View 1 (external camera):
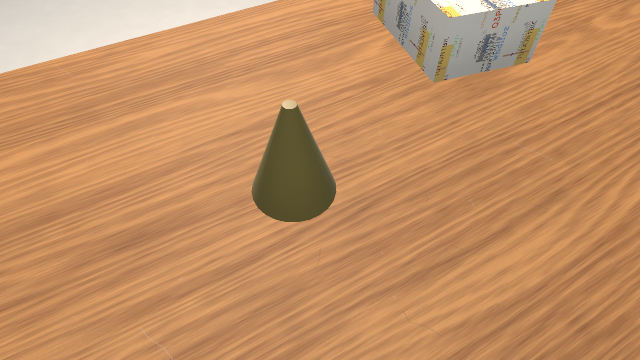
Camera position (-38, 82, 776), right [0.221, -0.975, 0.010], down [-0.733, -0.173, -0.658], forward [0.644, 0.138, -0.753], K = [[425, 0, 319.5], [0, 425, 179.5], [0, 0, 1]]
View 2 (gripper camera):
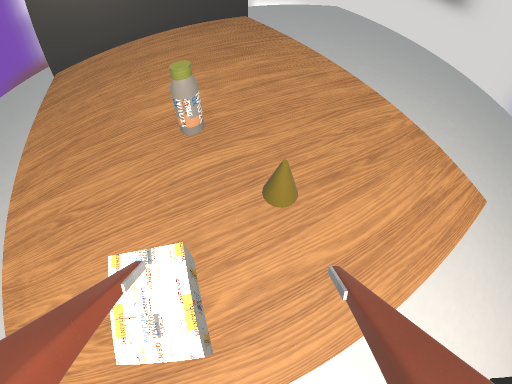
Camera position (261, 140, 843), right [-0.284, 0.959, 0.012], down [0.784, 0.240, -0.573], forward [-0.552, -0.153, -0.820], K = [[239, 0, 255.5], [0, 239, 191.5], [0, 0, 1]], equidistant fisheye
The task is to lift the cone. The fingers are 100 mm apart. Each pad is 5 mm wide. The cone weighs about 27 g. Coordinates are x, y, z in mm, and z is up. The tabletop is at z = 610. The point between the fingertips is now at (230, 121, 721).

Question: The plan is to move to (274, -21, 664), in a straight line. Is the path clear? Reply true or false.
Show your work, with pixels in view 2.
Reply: Path of the gripper's tip: (234, 270) to (77, 274)
Height above the table: 111 mm to 54 mm
Nothing is in the way.
Answer: true

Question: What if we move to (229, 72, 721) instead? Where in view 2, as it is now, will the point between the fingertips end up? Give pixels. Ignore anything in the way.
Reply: (155, 241)

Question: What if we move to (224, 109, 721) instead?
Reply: (216, 253)
